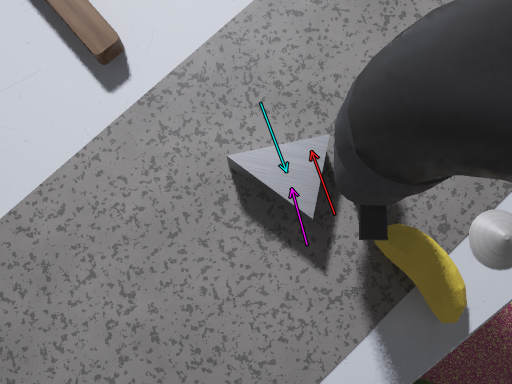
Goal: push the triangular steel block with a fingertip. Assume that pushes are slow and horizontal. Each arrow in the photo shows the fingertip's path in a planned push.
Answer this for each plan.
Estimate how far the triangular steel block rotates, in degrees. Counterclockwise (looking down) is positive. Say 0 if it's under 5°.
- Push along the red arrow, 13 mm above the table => 19
